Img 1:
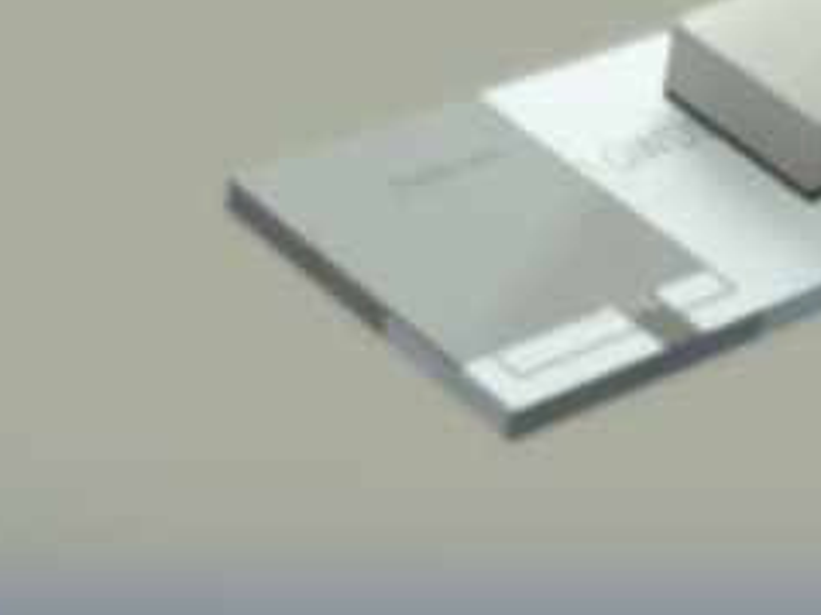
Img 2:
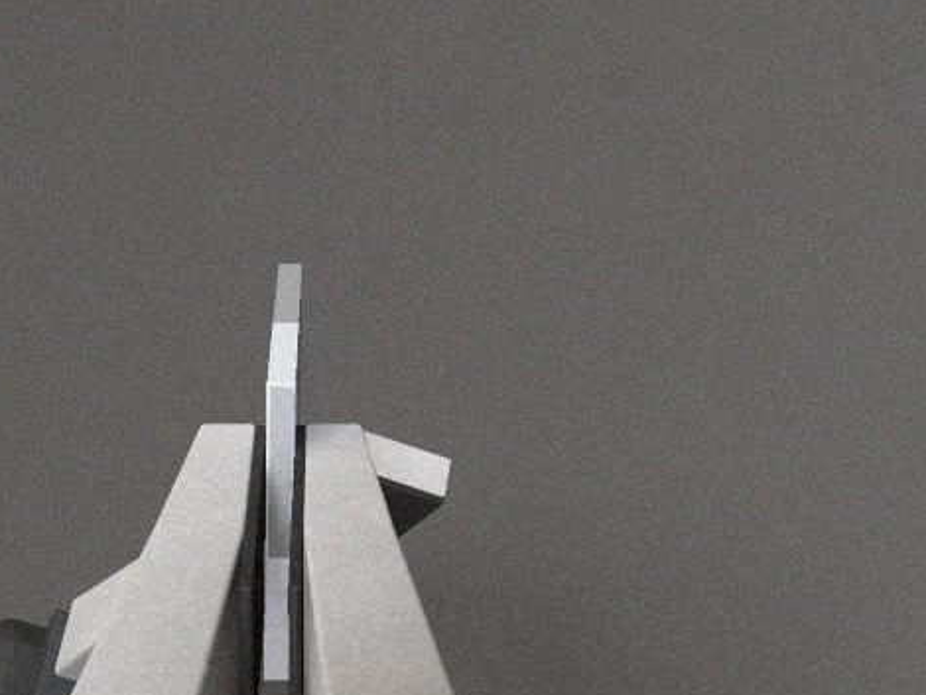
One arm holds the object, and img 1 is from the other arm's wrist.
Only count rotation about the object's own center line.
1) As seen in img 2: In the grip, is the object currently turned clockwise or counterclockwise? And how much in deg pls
clockwise, 1°
